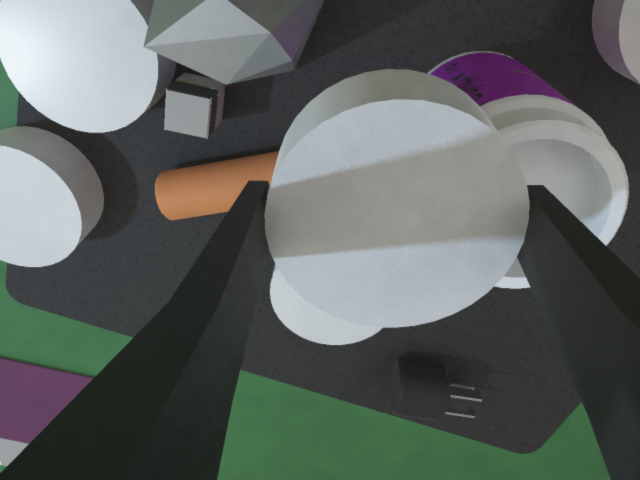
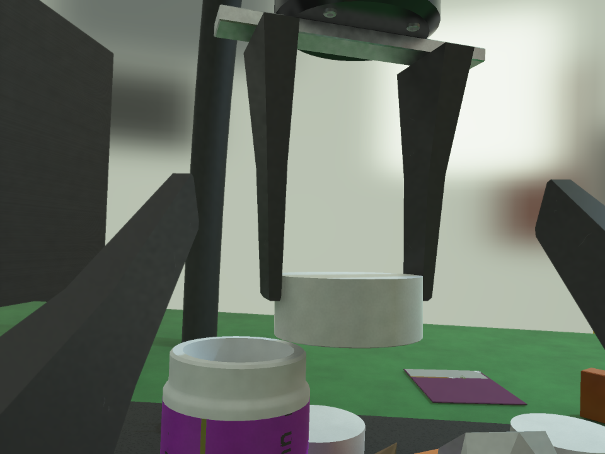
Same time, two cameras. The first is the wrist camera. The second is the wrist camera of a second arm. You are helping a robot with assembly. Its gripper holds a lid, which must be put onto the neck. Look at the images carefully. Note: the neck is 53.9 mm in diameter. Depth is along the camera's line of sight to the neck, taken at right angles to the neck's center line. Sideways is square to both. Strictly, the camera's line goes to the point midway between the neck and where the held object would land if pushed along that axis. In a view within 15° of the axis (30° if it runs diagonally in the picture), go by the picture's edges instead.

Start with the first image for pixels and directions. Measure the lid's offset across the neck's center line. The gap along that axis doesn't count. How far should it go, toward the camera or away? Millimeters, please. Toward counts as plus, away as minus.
-29 mm
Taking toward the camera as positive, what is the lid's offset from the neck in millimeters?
29 mm
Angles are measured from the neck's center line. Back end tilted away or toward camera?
away
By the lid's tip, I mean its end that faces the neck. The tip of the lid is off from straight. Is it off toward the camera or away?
toward
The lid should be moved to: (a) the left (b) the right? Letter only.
b
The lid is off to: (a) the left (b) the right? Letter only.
a
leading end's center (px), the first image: (387, 182)
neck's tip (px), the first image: (529, 213)
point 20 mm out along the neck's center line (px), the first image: (553, 250)
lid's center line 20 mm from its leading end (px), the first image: (393, 220)
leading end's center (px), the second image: (347, 334)
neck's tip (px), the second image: (239, 348)
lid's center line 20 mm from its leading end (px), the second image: (347, 284)
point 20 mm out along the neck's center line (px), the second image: (241, 298)
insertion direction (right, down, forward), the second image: [-0.04, 1.00, -0.02]
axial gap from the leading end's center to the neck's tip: 7 mm
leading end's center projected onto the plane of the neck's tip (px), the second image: (346, 352)
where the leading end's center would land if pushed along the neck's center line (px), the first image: (386, 171)
